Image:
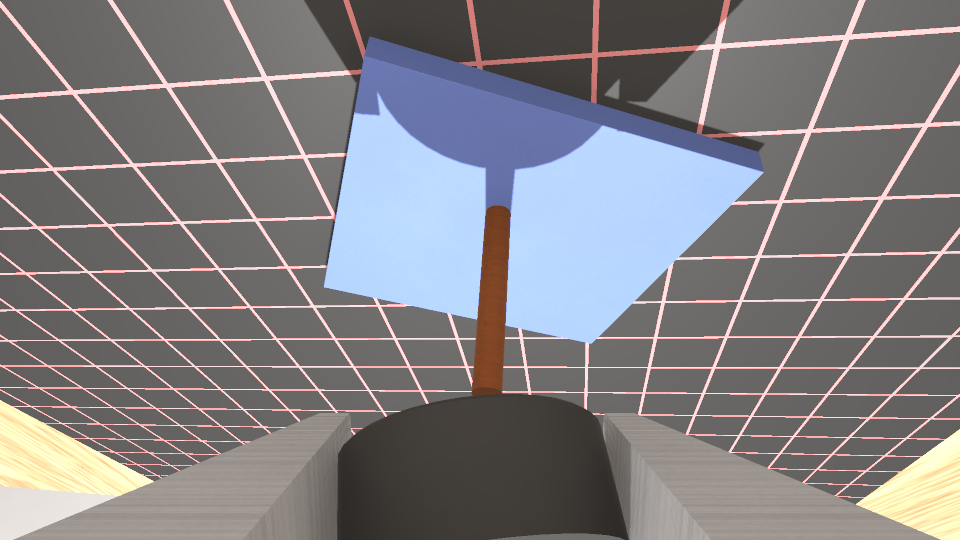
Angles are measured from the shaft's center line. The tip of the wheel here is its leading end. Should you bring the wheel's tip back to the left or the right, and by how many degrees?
The right, 11°
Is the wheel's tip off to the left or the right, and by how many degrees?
The left, 11°
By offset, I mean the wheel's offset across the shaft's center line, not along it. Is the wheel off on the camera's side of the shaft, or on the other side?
the camera's side
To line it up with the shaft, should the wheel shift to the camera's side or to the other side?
the other side
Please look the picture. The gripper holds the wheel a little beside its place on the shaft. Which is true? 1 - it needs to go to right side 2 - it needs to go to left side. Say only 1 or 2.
1
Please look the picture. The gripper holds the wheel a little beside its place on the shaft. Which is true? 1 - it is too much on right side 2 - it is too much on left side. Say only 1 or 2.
2
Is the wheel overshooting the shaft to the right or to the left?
left
